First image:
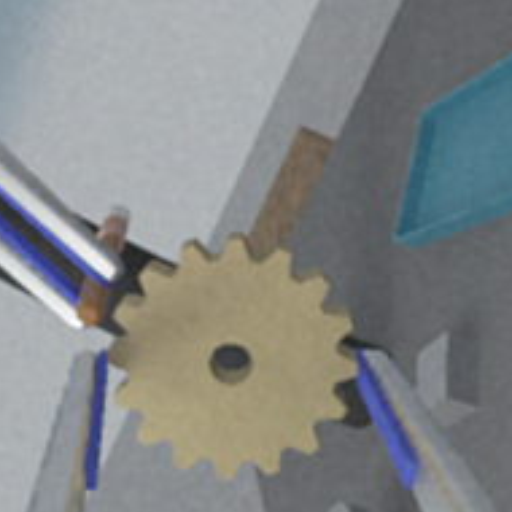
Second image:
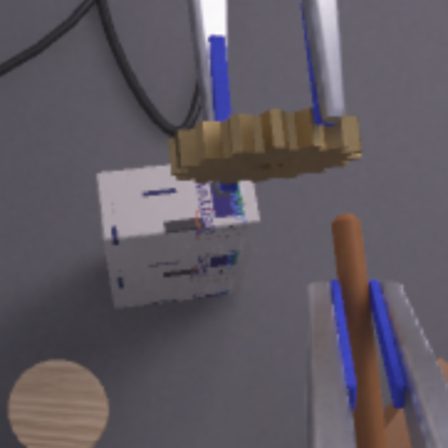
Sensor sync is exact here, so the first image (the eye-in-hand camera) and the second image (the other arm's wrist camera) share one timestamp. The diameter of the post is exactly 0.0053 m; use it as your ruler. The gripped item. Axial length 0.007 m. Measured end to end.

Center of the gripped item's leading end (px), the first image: [233, 350]
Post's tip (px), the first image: [88, 315]
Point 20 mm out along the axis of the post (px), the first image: [77, 354]
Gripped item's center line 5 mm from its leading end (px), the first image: [231, 359]
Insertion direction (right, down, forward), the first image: [0.01, -0.20, 0.98]
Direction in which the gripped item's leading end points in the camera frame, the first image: [0.11, -0.13, 0.99]
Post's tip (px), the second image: [344, 215]
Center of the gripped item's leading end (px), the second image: [267, 166]
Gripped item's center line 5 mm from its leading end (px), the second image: [264, 143]
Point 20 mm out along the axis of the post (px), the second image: [331, 112]
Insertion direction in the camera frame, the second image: [0.10, 0.95, -0.30]
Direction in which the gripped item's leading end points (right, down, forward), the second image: [0.11, 0.98, -0.19]
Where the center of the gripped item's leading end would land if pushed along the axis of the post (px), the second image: [275, 247]
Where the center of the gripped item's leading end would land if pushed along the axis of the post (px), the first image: [229, 317]

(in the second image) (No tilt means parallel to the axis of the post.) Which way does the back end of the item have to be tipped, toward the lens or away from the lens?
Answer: Away from the lens

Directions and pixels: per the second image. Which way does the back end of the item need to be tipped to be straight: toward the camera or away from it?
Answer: The back end needs to be tipped away from the camera.

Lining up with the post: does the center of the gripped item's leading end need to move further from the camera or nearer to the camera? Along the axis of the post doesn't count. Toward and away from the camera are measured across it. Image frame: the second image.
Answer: Nearer

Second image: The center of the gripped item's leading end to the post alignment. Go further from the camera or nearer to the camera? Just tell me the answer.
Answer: Nearer

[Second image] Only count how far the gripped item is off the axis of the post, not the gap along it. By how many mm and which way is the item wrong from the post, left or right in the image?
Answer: 13.9 mm left

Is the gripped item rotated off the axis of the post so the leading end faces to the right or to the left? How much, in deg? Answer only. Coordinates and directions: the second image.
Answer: 0 deg

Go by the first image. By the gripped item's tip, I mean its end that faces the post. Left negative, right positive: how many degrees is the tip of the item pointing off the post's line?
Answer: 6°

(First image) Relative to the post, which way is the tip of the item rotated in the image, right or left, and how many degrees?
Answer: Right, 6 degrees
